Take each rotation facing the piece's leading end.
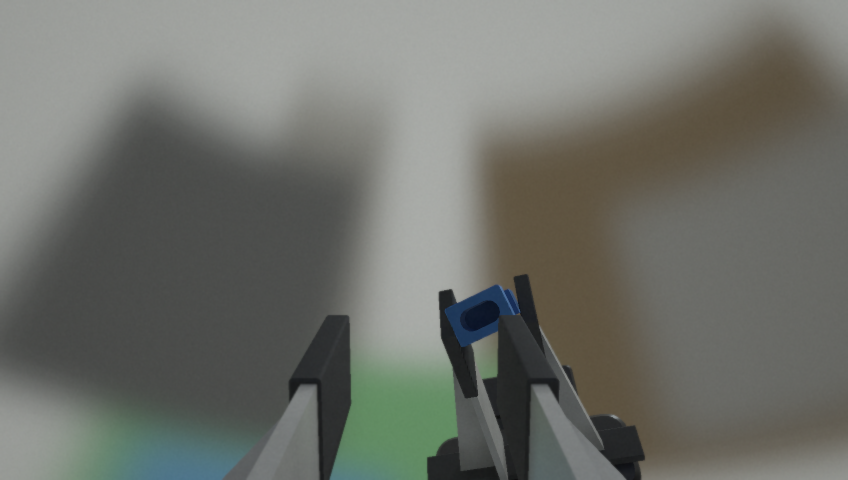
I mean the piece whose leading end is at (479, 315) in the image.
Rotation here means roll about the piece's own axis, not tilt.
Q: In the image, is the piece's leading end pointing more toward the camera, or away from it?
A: Toward

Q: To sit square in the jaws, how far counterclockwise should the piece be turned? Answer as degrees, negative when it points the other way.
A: -14
